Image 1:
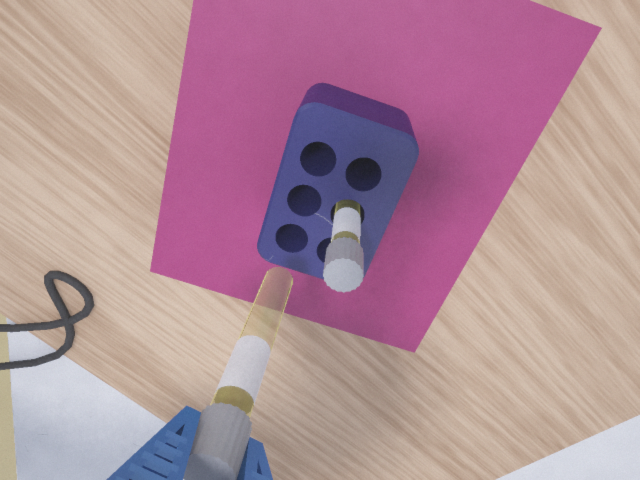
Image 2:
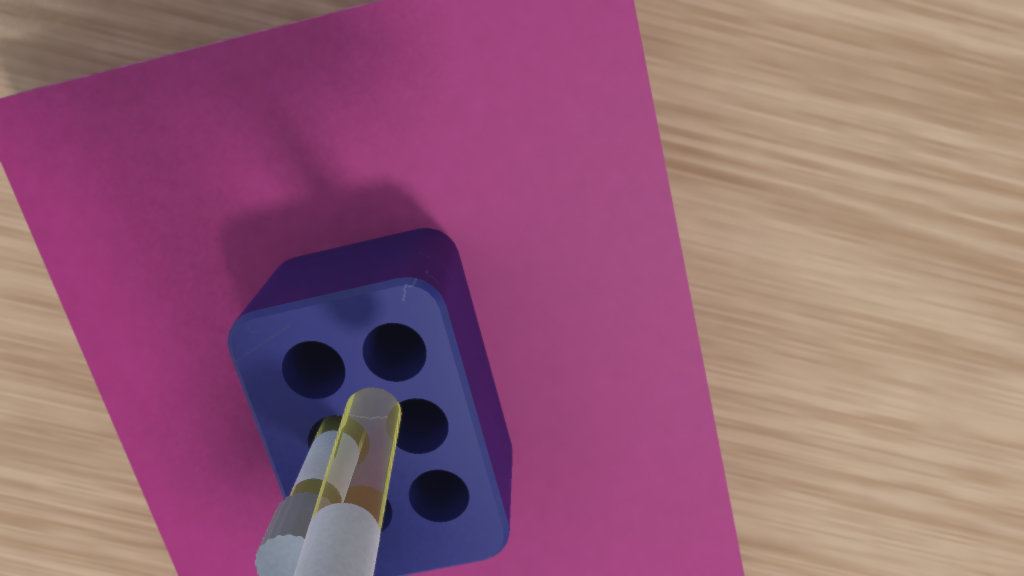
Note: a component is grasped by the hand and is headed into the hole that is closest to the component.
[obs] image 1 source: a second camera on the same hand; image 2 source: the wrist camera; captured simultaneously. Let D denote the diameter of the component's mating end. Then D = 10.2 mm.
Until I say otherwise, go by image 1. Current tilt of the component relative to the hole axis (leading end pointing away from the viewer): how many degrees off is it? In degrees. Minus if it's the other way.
1
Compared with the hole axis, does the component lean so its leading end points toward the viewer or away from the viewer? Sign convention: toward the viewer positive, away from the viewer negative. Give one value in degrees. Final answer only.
-1
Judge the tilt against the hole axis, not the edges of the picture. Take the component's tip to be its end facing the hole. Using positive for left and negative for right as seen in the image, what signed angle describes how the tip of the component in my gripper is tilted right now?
-3°
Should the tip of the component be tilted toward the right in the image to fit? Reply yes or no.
no
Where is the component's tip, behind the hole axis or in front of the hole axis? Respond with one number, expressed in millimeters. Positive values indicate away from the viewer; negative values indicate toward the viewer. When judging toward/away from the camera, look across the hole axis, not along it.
0.9
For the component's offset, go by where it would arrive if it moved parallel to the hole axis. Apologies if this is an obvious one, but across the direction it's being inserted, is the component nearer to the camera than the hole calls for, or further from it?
further
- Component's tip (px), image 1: (279, 278)
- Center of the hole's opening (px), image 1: (291, 238)
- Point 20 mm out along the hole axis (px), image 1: (284, 264)
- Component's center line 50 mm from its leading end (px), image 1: (242, 377)
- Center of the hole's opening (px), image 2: (394, 352)
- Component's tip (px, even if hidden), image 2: (373, 410)
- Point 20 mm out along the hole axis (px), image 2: (380, 394)
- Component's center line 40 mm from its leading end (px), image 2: (342, 538)
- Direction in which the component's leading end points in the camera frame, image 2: [-0.03, -0.34, 0.94]
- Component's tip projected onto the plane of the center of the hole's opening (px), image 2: (394, 348)
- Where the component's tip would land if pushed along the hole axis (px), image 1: (290, 240)
